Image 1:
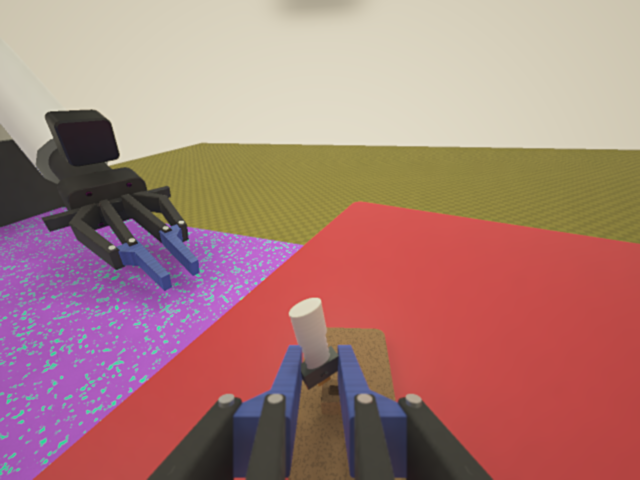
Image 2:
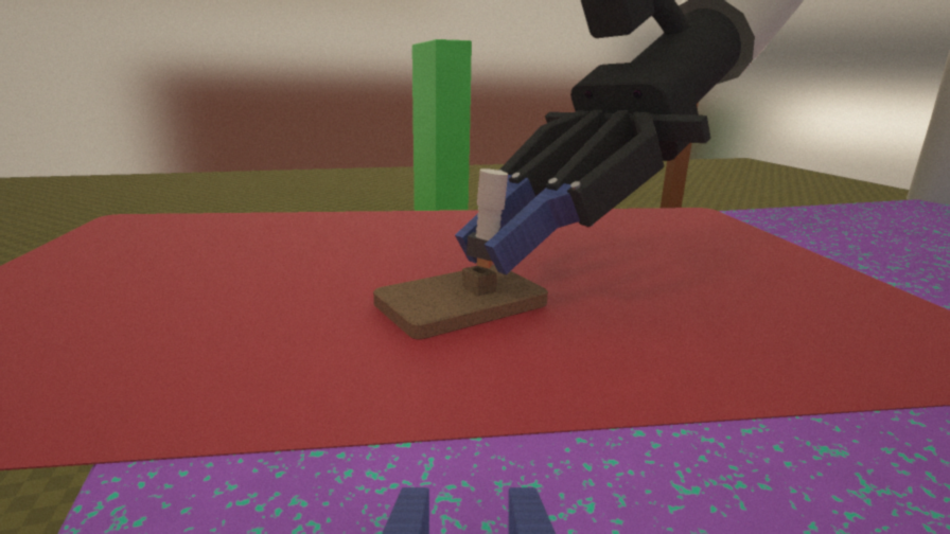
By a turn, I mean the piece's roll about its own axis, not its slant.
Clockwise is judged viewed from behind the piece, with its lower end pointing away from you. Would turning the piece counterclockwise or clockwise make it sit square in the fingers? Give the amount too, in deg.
29.5° clockwise
